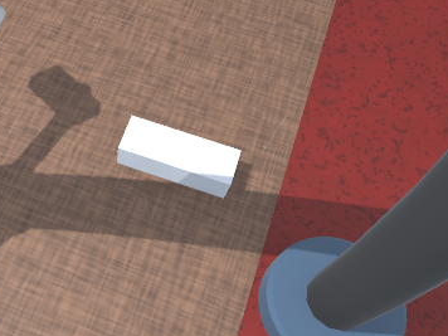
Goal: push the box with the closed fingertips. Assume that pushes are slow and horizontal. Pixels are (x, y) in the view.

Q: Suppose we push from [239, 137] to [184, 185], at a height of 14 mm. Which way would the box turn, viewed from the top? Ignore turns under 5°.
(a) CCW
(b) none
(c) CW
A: c
